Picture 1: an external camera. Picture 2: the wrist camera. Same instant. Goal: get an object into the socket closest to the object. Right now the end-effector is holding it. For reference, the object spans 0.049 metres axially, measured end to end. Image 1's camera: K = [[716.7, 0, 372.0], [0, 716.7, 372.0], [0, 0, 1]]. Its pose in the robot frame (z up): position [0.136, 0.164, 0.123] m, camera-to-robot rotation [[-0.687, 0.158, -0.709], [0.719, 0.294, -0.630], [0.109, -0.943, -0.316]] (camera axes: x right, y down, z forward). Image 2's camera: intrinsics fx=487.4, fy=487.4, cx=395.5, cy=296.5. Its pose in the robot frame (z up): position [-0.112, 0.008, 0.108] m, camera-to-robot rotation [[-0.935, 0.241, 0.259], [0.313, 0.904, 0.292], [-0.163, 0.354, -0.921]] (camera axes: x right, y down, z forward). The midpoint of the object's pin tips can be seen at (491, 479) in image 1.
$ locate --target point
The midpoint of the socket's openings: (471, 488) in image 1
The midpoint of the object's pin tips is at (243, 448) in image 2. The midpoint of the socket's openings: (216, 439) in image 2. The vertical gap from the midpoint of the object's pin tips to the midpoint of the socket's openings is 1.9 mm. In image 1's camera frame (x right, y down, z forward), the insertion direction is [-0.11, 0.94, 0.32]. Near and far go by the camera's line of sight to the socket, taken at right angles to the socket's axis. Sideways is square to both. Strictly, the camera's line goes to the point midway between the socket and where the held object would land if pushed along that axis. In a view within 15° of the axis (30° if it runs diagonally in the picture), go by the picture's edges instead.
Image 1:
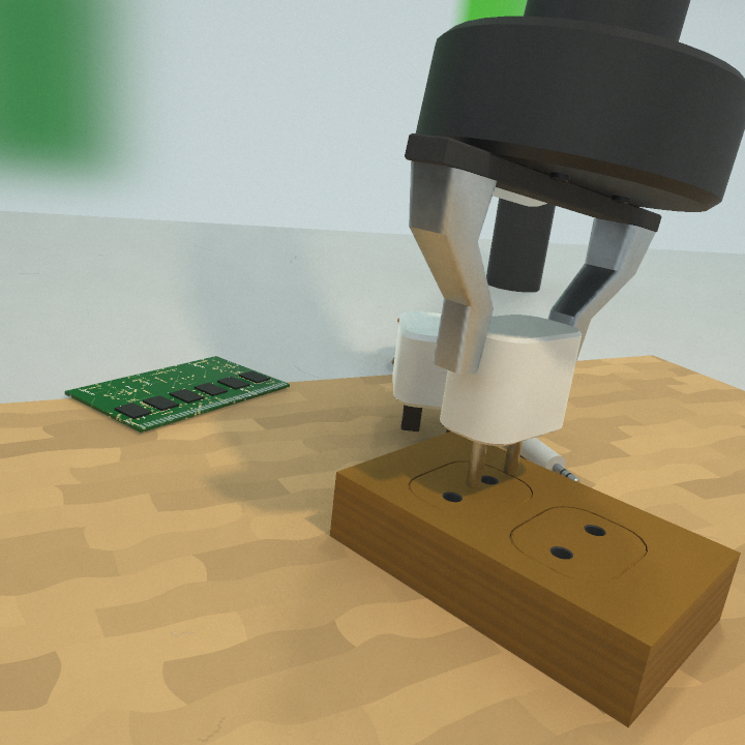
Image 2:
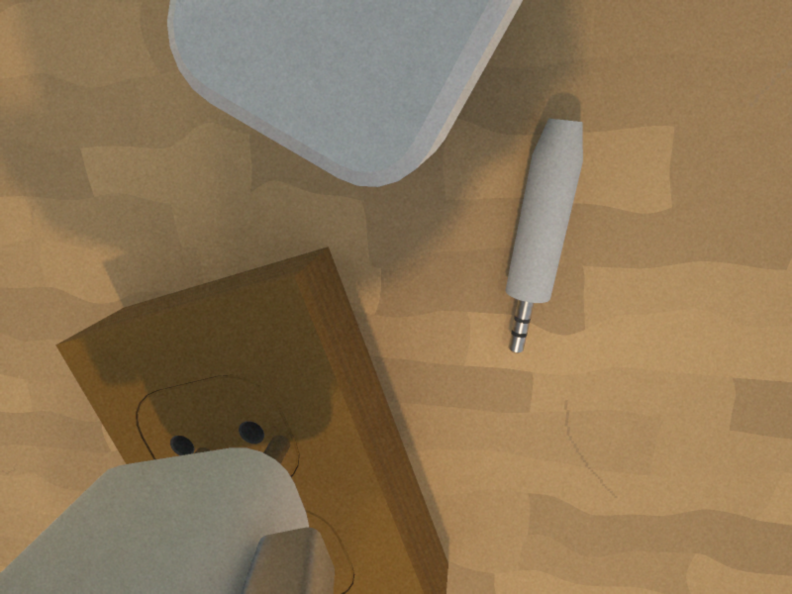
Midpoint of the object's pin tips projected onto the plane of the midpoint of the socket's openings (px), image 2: (246, 442)
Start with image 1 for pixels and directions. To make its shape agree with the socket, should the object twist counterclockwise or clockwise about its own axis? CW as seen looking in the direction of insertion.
Counterclockwise
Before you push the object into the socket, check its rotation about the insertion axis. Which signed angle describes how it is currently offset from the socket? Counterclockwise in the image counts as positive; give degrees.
-3°
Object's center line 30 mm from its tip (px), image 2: (166, 559)
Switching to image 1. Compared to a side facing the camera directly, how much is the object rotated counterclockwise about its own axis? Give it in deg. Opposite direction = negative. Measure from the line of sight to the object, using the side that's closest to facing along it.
-33
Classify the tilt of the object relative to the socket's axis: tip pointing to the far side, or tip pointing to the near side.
Near side
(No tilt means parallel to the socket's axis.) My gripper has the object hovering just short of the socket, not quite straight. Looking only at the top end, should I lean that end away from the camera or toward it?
Toward the camera.
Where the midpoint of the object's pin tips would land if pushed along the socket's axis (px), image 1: (490, 484)
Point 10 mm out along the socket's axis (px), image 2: (192, 469)
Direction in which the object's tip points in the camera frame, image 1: [-0.12, 0.95, 0.28]
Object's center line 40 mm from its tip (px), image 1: (514, 356)
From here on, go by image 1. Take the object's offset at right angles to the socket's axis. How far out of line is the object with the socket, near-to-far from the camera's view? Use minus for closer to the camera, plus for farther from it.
+5.0 mm
